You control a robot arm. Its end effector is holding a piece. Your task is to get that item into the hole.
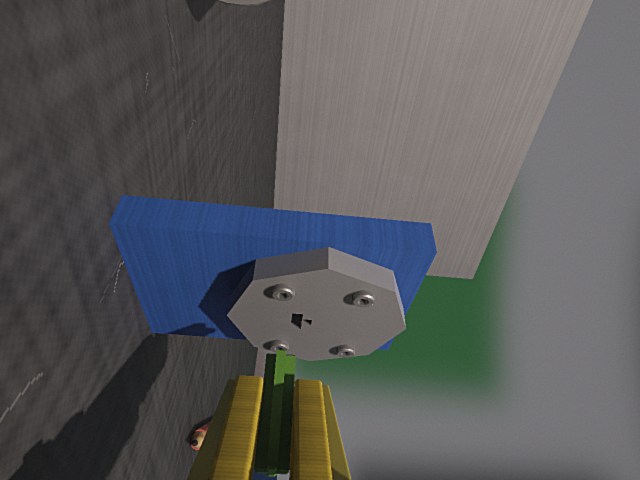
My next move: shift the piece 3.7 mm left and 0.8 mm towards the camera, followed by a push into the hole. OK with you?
Not yet. That move goes the wrong way. Shift the piece 3.7 mm right and 0.8 mm towards the camera. Then slide it straight in.
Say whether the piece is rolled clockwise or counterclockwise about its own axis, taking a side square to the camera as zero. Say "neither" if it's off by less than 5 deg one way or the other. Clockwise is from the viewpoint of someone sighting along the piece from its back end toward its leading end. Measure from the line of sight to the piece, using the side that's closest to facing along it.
neither
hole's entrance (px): [296, 321]
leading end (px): [281, 355]
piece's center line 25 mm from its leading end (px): [273, 451]
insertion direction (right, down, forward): [0.03, -0.76, 0.65]
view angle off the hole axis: 60 deg
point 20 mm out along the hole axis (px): [292, 387]
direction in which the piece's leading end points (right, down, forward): [0.02, -0.76, 0.65]
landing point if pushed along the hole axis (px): [283, 322]
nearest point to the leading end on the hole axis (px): [294, 354]
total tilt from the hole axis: 0 deg
